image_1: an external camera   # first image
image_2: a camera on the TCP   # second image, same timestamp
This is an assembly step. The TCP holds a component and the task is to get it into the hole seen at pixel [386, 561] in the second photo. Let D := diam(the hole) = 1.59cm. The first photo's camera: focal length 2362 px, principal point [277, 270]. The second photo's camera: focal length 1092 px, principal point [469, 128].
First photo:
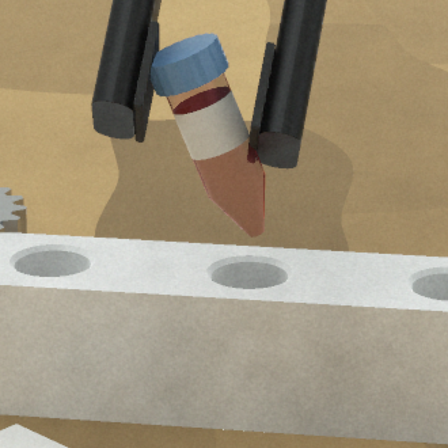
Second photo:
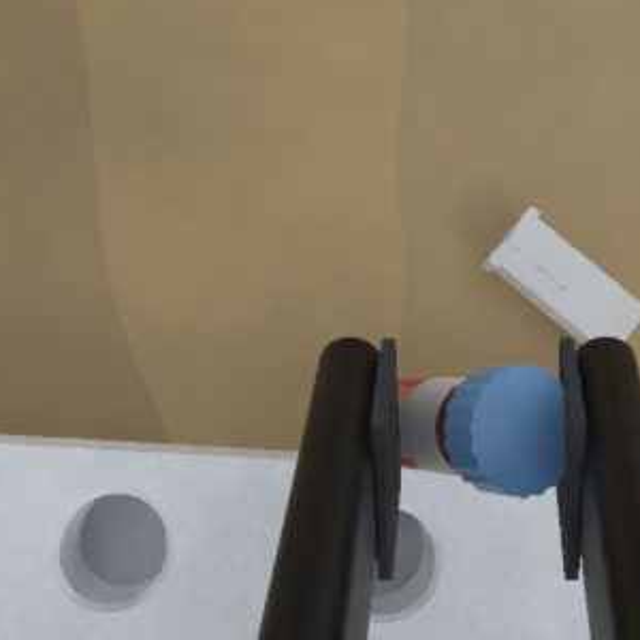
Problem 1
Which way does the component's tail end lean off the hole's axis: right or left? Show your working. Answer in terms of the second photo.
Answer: Tip at [376, 421]
30 mm back along its center line: [483, 427]
If it were straight, that would be at [394, 427]
The difference has a component of 91.3 px right
At about 8.24 px/mm, that's 91.3 / 8.24 = 11.1 mm
Its tail end leans asin(11.1 / 30) = 22° that way, so its tip points left
=> right
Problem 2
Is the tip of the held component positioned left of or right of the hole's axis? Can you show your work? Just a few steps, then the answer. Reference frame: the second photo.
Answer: Tip at [376, 421], hole at [386, 561]
Gap along the axis ≈ 17.2 mm
Pushed straight in, it lands at [368, 418]
Its miss has a component of 20.1 px left
Scale that way ≈ 6.33 px/mm
Offset = 20.1 / 6.33 = 3.2 mm
=> left
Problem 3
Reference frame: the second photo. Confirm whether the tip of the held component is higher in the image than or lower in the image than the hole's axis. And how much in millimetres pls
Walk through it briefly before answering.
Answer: Tip at [376, 421], hole at [386, 561]
Gap along the axis ≈ 17.2 mm
Pushed straight in, it lands at [368, 418]
Its miss has a component of 143.1 px up in the image
Scale that way ≈ 6.64 px/mm
Offset = 143.1 / 6.64 = 21.6 mm
=> higher, 21.6 mm
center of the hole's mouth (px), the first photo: [249, 271]
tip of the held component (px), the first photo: [256, 233]
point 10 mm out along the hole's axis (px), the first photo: [249, 226]
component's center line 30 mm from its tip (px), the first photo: [199, 95]
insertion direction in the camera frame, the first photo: [-0.01, 0.92, 0.38]
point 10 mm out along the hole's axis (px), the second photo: [391, 571]
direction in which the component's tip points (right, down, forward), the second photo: [-0.51, 0.20, 0.84]
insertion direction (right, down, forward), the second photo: [-0.15, 0.23, 0.96]
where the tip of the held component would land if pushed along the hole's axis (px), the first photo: [256, 314]
